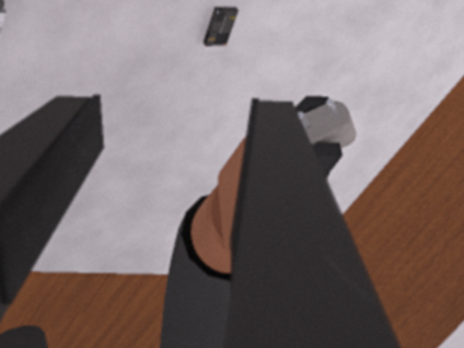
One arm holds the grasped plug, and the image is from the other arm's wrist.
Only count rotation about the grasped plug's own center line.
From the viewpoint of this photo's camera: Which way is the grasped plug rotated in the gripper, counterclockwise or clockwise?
Counterclockwise
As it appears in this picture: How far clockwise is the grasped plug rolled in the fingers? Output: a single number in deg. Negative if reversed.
-10
